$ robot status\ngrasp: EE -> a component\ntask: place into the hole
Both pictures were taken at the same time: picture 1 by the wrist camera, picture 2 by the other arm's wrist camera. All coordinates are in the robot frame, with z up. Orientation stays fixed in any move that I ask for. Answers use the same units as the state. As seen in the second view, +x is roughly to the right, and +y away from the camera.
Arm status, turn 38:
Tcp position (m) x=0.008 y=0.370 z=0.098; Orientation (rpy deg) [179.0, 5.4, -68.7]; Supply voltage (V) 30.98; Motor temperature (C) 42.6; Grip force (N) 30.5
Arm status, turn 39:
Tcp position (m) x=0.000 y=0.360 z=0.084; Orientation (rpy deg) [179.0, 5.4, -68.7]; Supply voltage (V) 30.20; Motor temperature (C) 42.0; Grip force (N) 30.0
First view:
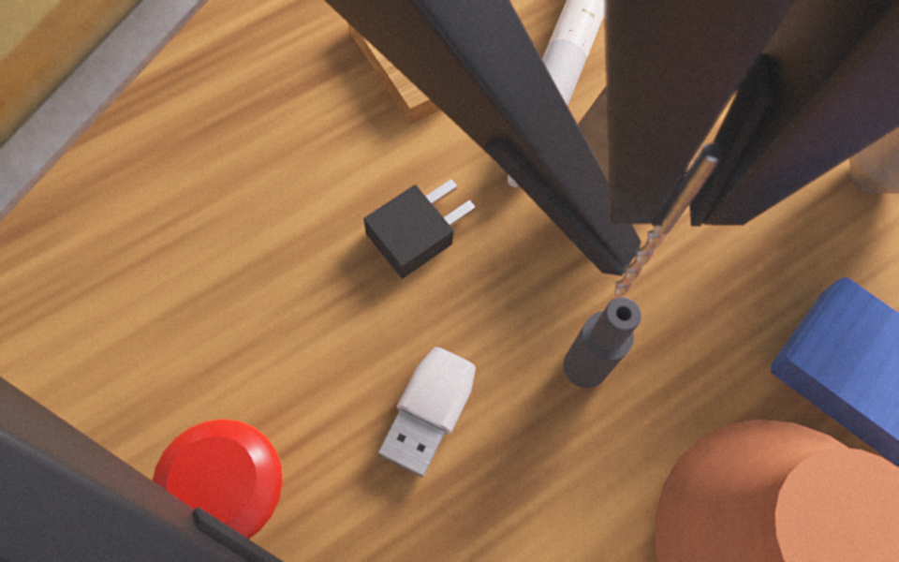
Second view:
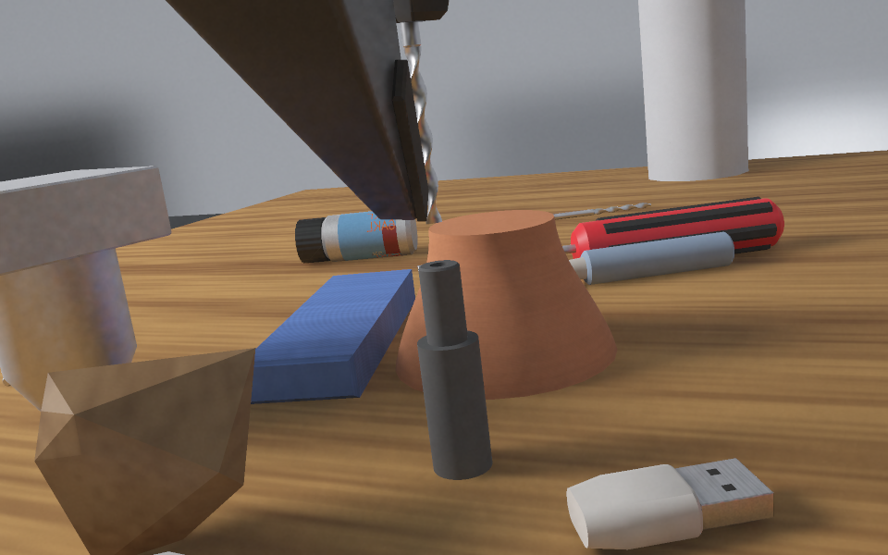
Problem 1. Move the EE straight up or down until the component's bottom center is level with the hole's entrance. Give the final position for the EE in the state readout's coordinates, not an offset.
x=0.000 y=0.360 z=0.076

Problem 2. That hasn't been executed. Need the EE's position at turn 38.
x=0.008 y=0.370 z=0.098

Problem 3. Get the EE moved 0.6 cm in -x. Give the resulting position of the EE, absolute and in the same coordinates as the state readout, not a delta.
x=-0.006 y=0.360 z=0.084
